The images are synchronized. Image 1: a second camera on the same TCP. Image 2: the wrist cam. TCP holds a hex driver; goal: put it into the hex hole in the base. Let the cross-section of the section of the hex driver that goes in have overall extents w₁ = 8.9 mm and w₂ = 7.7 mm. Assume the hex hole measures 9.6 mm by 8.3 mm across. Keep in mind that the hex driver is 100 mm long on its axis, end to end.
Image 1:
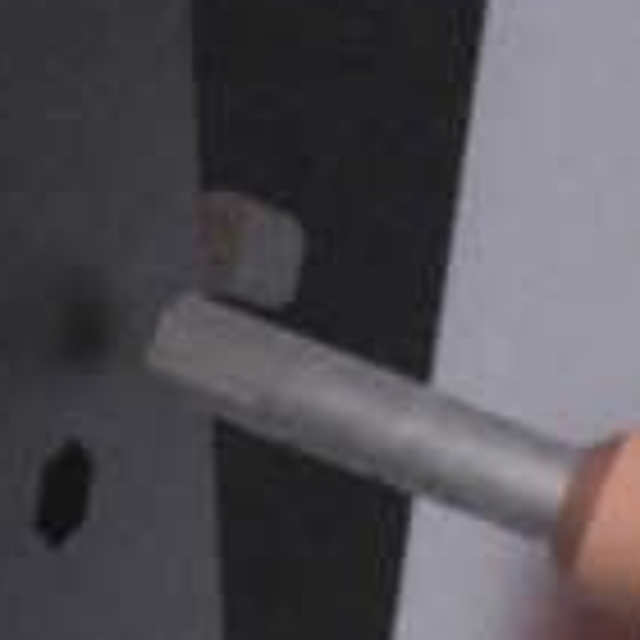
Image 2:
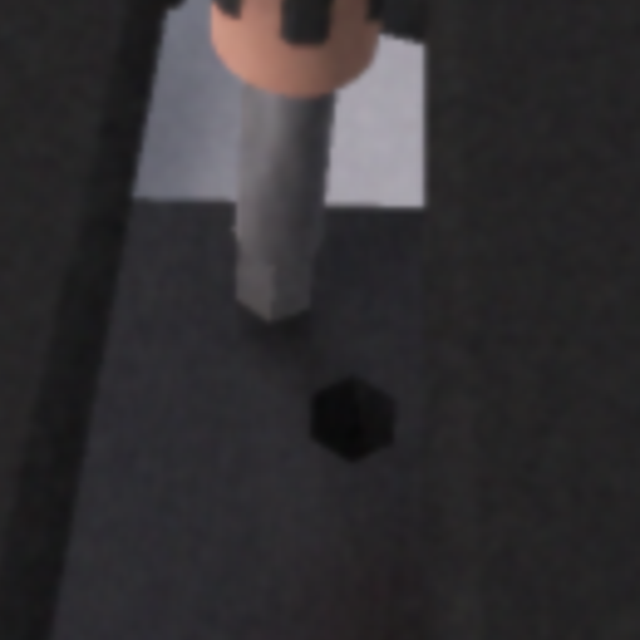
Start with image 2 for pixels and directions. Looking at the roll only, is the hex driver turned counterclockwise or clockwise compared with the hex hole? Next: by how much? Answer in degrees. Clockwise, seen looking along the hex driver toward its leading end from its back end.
0°
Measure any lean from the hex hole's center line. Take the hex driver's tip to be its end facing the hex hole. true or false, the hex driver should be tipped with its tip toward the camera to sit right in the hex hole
true
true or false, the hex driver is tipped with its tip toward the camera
false
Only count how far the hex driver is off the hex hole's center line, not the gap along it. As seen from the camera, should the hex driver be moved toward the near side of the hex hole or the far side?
near
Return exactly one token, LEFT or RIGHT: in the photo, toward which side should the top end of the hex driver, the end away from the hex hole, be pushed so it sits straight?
LEFT
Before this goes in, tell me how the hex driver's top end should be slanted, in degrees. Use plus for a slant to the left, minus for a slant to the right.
+8°
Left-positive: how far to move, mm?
-6 mm
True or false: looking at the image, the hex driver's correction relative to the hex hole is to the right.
True
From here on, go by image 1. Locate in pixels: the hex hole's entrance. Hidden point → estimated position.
(65, 494)
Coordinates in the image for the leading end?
(165, 339)
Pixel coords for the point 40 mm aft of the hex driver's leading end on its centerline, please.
(609, 514)
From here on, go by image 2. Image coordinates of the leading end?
(273, 287)
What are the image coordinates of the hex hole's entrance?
(352, 418)
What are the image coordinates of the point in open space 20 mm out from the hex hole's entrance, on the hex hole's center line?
(335, 283)
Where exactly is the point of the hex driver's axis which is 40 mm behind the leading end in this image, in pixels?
(294, 24)
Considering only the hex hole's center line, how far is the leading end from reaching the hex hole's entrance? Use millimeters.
3 mm
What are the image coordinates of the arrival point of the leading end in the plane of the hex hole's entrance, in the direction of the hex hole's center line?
(276, 305)
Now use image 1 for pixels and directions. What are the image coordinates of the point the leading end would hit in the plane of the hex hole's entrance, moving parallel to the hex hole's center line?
(131, 332)
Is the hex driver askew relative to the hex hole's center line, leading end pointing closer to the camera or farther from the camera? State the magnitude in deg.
Closer, 2°
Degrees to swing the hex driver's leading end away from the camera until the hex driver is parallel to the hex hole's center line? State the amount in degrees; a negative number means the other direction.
2
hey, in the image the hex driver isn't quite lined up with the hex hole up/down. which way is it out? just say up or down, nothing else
up
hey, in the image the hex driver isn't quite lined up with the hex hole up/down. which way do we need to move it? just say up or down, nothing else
down
